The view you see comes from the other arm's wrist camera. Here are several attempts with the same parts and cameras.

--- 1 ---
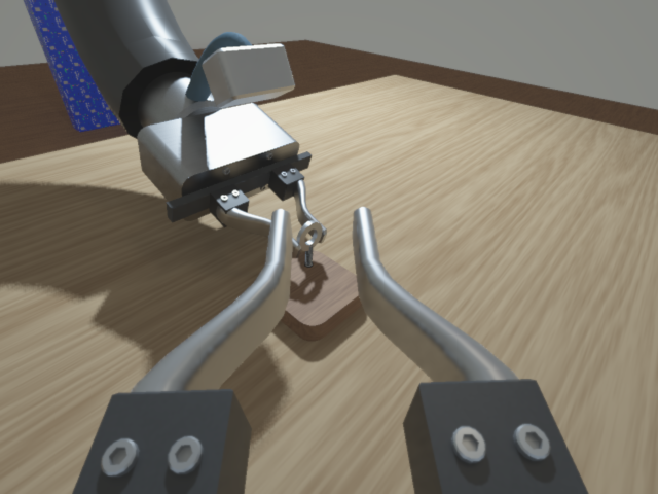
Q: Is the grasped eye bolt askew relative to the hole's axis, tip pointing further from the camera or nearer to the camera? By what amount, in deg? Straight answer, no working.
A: 0.0°
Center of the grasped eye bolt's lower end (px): (308, 264)
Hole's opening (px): (308, 264)
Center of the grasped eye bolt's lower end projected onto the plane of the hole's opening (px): (308, 264)
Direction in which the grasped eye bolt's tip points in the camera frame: [-0.05, 0.79, 0.61]

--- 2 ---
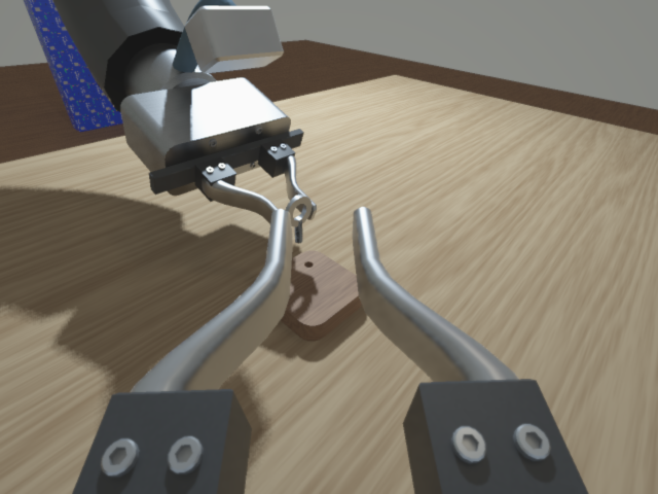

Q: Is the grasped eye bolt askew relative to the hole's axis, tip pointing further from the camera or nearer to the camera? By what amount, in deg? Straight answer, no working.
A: Further, 1.5°
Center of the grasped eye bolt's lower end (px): (298, 241)
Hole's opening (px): (308, 264)
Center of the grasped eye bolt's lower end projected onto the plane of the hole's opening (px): (298, 260)
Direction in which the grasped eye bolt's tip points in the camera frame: [-0.04, 0.77, 0.63]

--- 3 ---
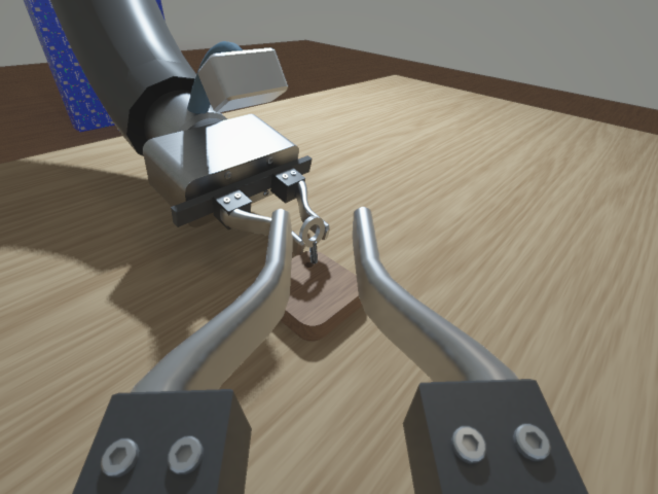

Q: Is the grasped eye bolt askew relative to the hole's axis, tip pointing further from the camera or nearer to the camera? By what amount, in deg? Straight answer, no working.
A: Nearer, 4.2°
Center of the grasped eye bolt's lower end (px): (314, 261)
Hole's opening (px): (308, 264)
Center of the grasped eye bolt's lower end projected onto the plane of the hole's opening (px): (314, 263)
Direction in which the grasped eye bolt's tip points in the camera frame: [0.03, 0.83, 0.55]

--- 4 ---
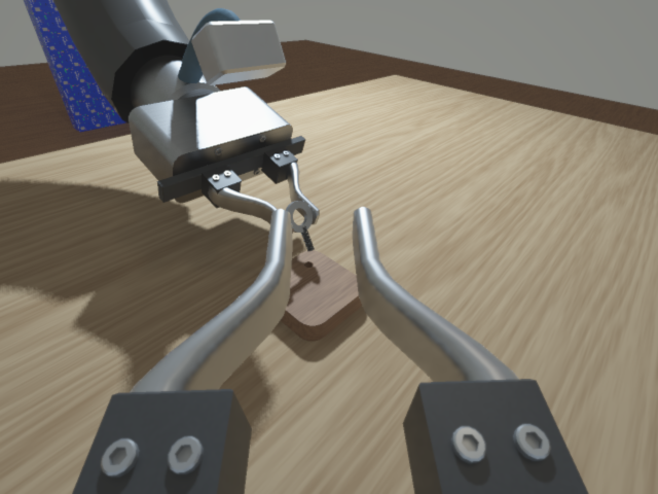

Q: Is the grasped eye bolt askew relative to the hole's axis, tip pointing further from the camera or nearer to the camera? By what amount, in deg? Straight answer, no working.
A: Nearer, 20.1°
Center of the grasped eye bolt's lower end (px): (311, 250)
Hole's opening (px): (308, 264)
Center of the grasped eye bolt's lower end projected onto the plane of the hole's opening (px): (310, 263)
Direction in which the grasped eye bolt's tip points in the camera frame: [0.32, 0.90, 0.30]

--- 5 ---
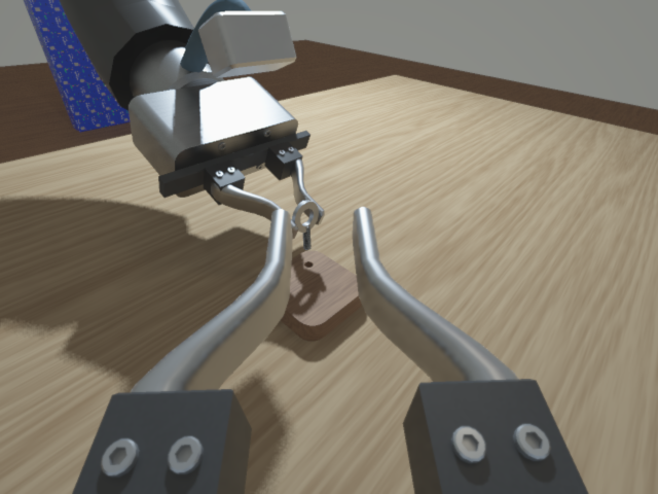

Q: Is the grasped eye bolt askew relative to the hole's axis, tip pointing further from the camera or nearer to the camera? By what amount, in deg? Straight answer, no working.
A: Nearer, 4.2°
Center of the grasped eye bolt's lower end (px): (307, 248)
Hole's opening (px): (308, 264)
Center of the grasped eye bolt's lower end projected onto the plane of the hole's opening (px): (307, 263)
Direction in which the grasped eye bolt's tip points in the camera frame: [0.02, 0.83, 0.56]

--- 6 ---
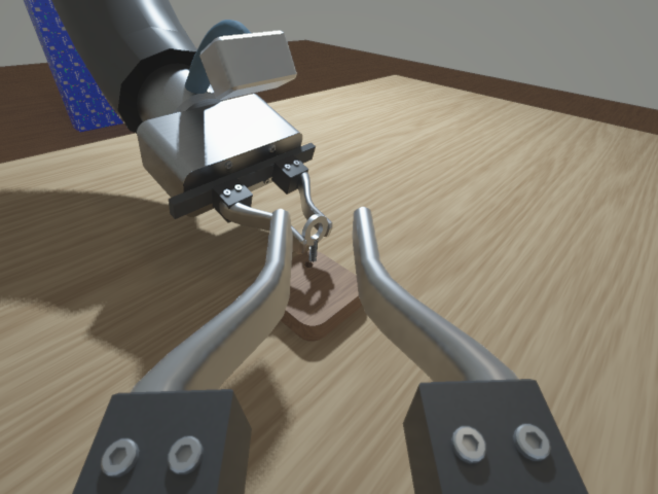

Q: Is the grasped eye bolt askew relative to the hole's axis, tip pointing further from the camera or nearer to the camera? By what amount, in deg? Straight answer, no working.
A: Nearer, 1.8°
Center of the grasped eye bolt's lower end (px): (312, 259)
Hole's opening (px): (308, 264)
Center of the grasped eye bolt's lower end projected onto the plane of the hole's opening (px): (312, 267)
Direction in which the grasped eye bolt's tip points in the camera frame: [-0.08, 0.81, 0.59]

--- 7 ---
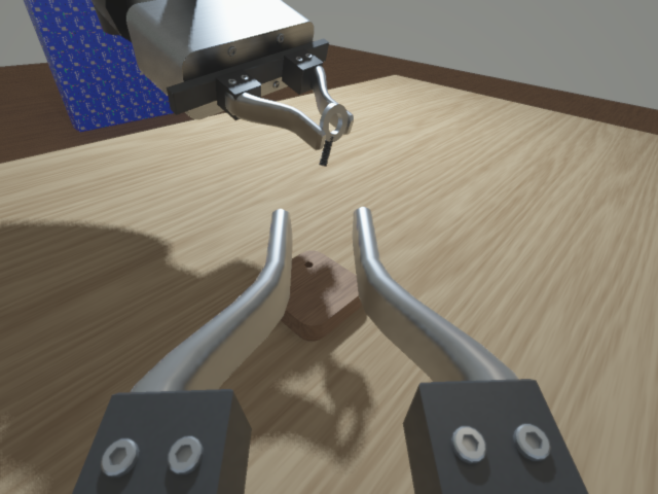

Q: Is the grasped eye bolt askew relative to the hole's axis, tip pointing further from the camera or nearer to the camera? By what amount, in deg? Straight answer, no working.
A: Nearer, 14.4°
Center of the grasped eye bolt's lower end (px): (322, 165)
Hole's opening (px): (308, 264)
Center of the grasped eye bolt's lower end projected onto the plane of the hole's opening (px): (318, 258)
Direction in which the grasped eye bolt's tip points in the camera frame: [-0.26, 0.89, 0.38]

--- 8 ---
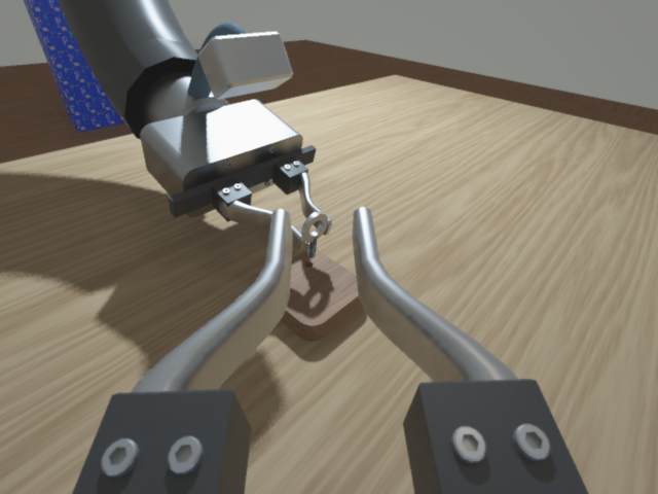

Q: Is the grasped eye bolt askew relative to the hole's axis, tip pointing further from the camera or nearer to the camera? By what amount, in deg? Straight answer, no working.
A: Further, 1.8°
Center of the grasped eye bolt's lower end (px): (311, 256)
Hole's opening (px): (308, 264)
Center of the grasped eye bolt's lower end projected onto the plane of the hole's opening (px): (310, 265)
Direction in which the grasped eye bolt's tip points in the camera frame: [-0.12, 0.77, 0.63]
